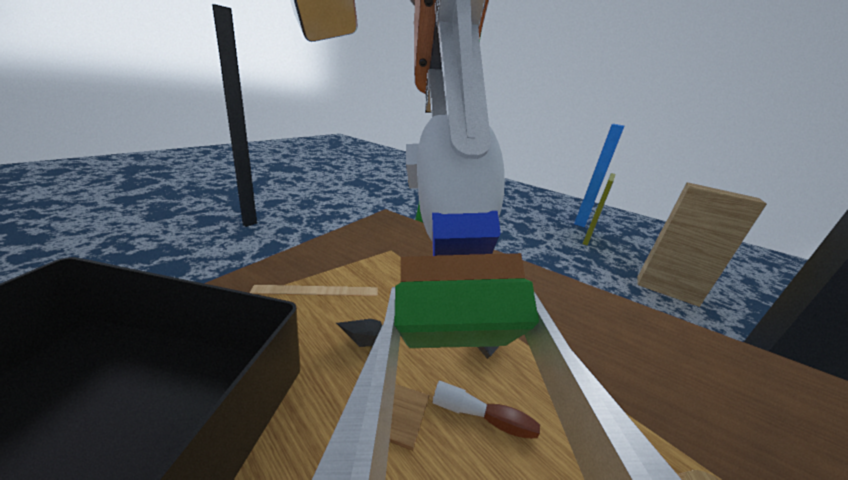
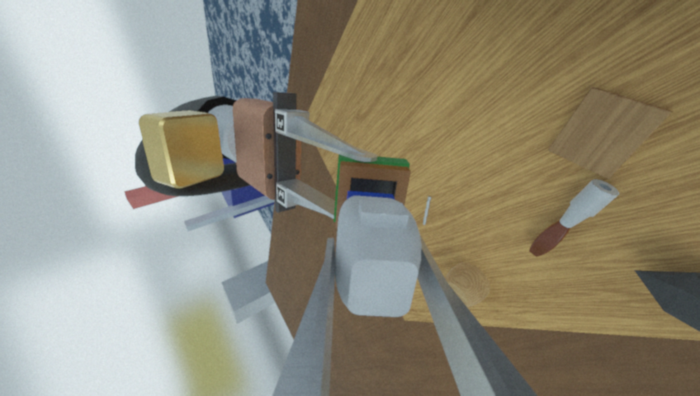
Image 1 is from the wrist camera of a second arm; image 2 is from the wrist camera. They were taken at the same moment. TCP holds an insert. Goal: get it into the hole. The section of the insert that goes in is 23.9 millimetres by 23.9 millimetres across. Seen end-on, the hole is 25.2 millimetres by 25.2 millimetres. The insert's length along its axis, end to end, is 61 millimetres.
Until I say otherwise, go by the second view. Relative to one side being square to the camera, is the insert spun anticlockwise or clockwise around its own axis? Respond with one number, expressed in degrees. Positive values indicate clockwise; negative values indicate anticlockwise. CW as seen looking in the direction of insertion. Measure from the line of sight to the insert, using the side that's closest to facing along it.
16.0

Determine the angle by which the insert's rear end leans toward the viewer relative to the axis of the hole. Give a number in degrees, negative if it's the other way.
-0.2

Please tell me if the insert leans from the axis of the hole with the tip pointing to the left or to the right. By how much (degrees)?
0.8° left

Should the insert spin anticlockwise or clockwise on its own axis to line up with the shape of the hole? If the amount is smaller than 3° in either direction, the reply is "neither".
neither

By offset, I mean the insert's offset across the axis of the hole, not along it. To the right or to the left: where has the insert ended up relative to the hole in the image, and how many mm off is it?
To the left, 3.2 mm

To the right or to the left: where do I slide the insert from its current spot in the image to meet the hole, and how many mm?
To the right, 3.2 mm

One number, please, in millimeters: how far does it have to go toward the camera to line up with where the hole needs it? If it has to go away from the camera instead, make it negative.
+2.4 mm

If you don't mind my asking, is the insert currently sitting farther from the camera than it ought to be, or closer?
farther

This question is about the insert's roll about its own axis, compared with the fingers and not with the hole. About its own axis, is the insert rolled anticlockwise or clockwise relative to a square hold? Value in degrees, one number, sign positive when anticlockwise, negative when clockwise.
-7.1
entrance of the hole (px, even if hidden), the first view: (457, 274)
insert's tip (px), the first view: (464, 250)
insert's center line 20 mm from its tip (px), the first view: (460, 206)
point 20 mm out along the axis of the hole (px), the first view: (453, 228)
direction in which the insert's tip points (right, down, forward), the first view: [0.02, 0.90, -0.44]
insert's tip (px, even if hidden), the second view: (367, 211)
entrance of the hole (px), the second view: (371, 200)
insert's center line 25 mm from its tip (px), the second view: (371, 235)
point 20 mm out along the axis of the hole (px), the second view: (374, 216)
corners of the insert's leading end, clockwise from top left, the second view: (348, 191), (390, 194), (385, 231), (345, 228)
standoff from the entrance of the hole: 8.7 mm
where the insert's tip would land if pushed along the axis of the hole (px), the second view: (366, 205)
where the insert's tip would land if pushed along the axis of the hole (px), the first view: (465, 272)
